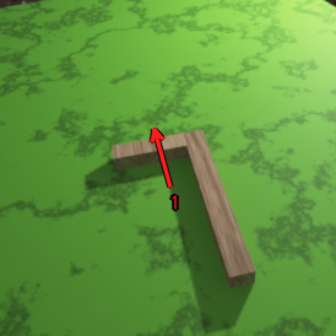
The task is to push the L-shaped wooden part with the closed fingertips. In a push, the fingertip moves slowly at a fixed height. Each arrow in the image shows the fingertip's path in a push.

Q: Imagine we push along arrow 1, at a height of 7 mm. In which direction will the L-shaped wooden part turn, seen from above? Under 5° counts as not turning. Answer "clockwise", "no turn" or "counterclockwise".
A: clockwise
